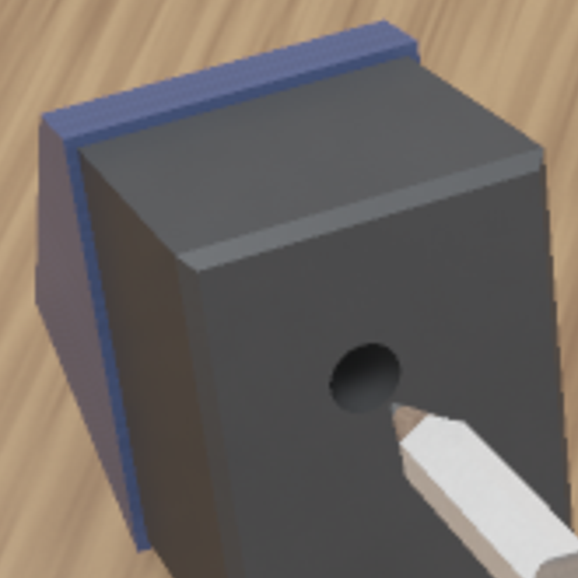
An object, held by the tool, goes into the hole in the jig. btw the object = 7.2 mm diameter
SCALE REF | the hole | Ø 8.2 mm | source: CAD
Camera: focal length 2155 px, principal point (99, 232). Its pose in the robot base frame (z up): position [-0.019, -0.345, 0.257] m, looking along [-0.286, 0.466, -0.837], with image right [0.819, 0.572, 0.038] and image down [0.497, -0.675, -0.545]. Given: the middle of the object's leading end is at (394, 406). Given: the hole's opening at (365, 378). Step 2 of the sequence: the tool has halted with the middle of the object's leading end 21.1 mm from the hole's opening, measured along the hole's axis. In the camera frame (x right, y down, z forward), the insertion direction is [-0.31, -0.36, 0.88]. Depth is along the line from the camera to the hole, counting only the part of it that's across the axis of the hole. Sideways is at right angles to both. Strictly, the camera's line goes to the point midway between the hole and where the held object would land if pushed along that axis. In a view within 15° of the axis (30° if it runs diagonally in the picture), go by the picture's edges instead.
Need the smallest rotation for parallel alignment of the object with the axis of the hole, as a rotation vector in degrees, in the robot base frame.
[1, 4, 3]

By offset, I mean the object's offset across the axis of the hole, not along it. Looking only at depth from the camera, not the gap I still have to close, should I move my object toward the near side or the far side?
Toward the far side.

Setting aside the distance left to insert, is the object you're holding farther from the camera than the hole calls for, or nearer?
Nearer

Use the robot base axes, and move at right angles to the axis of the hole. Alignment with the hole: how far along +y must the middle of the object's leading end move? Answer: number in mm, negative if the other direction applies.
1.8

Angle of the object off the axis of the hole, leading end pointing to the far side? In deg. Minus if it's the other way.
4

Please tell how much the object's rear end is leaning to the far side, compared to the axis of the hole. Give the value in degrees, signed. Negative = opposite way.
-4

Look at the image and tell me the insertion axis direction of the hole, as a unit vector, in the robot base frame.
[-0.69, 0.48, -0.55]

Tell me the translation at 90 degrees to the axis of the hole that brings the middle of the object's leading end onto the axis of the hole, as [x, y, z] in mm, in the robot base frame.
[7.4, 1.8, -7.7]
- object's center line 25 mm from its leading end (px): (504, 524)
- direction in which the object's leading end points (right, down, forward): [-0.25, -0.33, 0.91]
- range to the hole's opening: 23.1 cm
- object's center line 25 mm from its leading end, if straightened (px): (520, 534)
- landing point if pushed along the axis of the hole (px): (306, 317)
